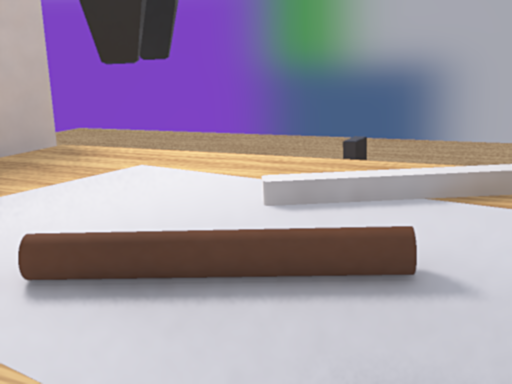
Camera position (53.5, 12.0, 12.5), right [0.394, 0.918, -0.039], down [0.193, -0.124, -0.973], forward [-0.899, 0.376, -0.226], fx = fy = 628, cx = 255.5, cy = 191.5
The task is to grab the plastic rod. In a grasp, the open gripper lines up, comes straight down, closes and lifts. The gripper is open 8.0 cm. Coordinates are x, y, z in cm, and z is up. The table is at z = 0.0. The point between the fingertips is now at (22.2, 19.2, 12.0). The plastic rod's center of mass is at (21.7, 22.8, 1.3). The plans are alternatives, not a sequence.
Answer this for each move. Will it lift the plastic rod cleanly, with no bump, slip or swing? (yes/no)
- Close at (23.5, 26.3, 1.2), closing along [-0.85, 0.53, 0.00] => yes
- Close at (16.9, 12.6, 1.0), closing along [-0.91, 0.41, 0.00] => yes
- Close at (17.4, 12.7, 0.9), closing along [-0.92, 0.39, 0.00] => yes
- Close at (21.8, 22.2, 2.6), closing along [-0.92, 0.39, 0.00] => no
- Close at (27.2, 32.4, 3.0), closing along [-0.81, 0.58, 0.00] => no
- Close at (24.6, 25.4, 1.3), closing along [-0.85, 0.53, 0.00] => yes
